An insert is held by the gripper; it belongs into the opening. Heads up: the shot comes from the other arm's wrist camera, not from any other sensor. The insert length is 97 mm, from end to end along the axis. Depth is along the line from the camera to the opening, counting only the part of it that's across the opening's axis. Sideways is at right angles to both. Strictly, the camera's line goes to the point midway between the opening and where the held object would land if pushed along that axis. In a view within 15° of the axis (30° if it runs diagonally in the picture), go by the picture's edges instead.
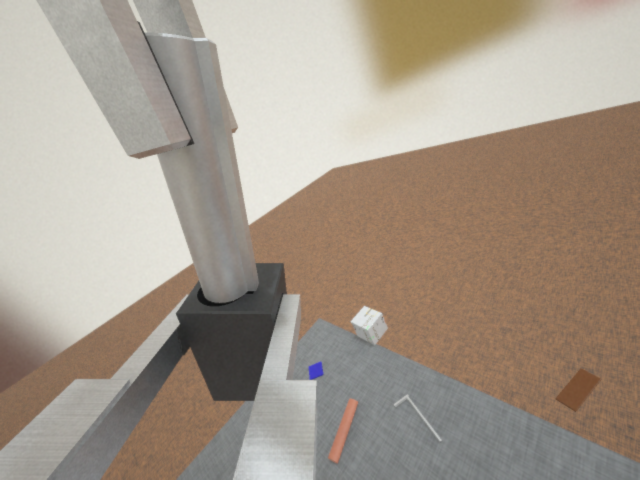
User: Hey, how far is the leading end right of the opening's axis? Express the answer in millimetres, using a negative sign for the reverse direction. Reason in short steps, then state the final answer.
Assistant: Leading end at (228, 287), opening at (223, 288)
Gap along the axis ≈ 0.6 mm
Pushed straight in, it lands at (228, 288)
Its miss has a component of 4.9 px right
Scale that way ≈ 2.14 px/mm
Offset = 4.9 / 2.14 = 2.3 mm
So: 2.3
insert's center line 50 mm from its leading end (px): (202, 191)
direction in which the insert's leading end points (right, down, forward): [0.01, 0.86, 0.51]
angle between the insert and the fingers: 13 deg
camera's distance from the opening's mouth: 13.6 cm
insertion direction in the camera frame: [0.01, 0.86, 0.51]
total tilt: 0 deg
